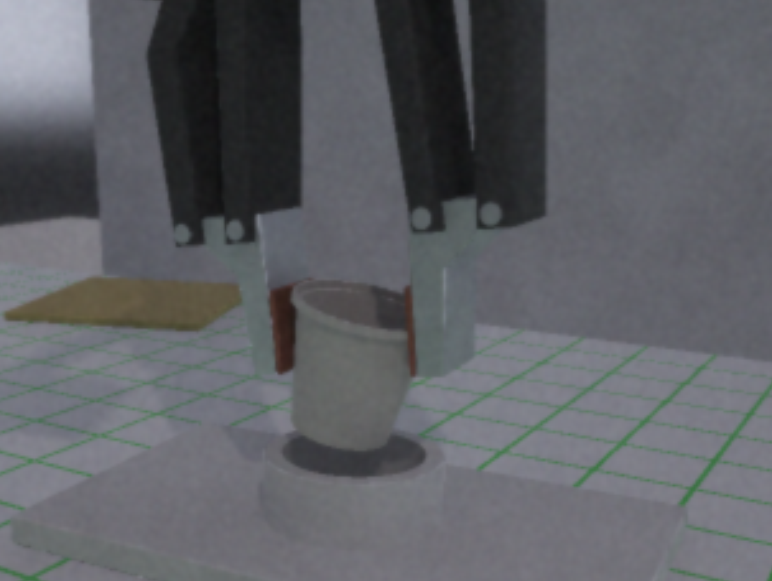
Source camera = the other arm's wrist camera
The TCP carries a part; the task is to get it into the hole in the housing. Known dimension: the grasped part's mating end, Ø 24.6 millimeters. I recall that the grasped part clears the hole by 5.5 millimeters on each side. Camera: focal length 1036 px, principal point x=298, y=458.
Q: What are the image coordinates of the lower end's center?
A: x=339, y=427
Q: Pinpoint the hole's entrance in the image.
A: x=354, y=451
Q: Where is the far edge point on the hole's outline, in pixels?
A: x=354, y=429
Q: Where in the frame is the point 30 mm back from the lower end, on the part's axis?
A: x=365, y=313
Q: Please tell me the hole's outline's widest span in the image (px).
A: 144 px
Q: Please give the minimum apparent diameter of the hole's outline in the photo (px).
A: 48 px
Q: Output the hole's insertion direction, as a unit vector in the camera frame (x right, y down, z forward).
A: [-0.01, 0.94, 0.34]
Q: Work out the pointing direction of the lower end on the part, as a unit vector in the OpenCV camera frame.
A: [-0.19, 0.89, 0.42]
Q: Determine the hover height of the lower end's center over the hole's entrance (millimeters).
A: 5 mm
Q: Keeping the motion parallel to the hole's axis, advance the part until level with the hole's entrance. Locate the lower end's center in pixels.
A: x=339, y=448
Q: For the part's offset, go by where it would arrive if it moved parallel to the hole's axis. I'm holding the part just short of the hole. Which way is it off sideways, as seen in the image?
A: Left.
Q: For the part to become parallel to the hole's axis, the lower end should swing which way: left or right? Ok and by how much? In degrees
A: right, 11 degrees
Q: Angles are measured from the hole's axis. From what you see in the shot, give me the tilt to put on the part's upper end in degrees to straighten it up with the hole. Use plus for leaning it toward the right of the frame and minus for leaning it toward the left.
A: -11°
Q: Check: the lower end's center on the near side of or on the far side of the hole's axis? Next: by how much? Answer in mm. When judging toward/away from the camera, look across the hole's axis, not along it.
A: far side, 2 mm
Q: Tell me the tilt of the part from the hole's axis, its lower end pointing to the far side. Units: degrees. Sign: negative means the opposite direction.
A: 5
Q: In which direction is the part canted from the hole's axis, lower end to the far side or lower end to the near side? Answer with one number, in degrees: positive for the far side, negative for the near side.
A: 5
